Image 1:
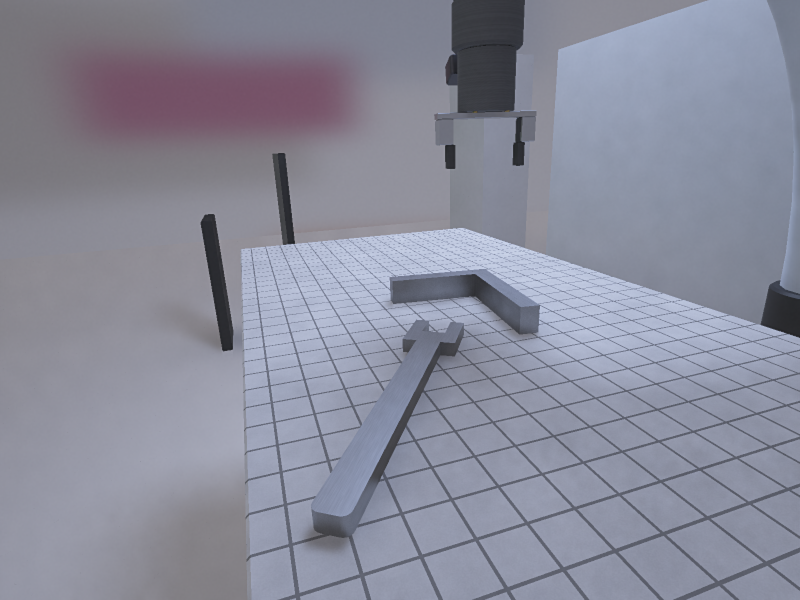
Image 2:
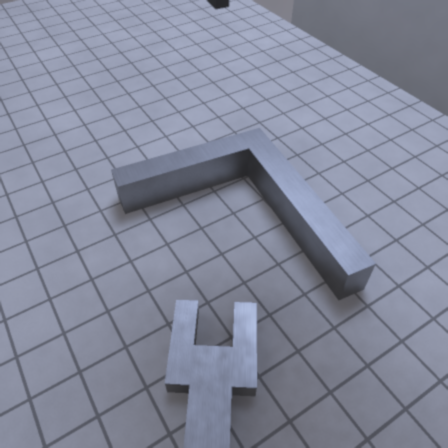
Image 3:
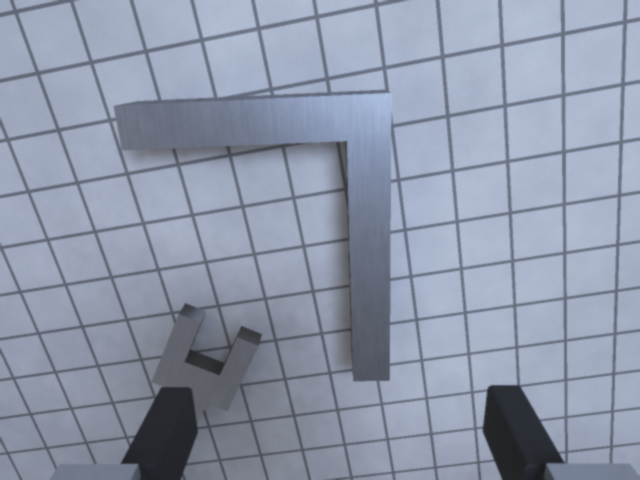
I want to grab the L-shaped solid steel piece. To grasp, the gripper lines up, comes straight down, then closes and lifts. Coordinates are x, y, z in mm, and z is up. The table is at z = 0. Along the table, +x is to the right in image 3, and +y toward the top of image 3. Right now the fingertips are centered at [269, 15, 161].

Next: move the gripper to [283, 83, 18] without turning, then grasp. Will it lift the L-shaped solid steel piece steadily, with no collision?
No.

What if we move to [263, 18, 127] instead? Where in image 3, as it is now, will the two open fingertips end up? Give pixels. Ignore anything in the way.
[206, 327] and [431, 325]

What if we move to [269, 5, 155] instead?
[205, 426] and [472, 426]

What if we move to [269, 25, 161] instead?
[192, 376] and [489, 375]

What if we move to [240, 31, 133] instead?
[119, 297] and [359, 294]

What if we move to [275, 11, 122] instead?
[247, 338] and [465, 336]

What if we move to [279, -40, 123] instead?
[265, 464] and [461, 464]

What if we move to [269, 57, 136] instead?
[207, 215] and [474, 210]
